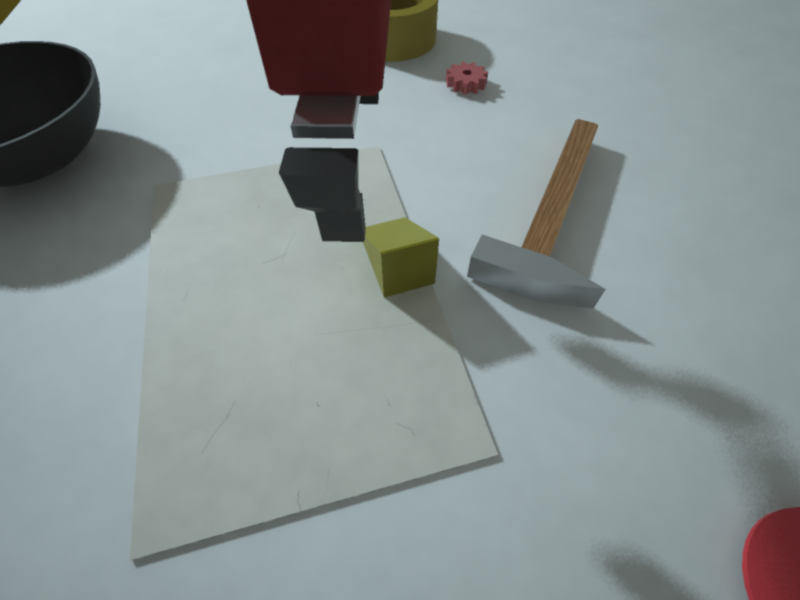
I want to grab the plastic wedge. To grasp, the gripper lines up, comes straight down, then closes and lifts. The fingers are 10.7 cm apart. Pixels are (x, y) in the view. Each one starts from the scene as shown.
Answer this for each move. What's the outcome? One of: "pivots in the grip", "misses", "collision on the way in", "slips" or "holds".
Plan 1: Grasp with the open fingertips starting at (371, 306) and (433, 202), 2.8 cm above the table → slips
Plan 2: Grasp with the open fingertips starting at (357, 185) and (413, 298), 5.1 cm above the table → misses
